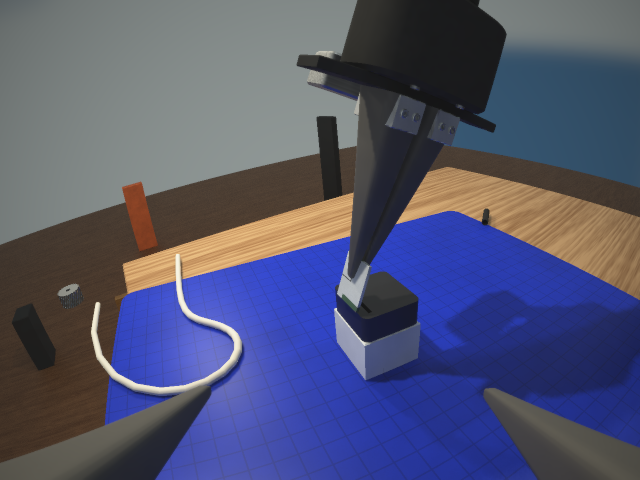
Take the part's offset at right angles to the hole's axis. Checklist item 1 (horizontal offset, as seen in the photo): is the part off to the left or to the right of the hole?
Left
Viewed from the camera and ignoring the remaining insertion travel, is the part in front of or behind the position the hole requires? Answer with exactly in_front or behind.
in_front
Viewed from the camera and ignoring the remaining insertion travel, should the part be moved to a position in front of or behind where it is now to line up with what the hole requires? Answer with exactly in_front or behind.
behind
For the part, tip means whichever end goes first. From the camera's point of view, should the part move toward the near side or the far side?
Toward the far side.
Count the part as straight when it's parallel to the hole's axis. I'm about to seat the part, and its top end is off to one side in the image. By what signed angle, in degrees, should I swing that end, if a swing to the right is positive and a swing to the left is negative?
-17°
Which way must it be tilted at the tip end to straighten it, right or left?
right
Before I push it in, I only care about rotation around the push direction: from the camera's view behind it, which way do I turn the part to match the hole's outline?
Clockwise
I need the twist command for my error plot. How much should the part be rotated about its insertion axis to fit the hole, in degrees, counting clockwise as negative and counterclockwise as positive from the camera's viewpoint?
-5°
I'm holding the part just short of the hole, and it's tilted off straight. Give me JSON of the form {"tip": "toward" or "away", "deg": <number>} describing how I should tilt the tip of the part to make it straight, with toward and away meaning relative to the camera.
{"tip": "away", "deg": 7}
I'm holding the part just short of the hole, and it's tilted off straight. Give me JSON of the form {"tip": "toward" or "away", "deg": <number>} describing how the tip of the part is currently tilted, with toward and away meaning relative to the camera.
{"tip": "toward", "deg": 7}
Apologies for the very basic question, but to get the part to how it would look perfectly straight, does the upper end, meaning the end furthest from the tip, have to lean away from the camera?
No
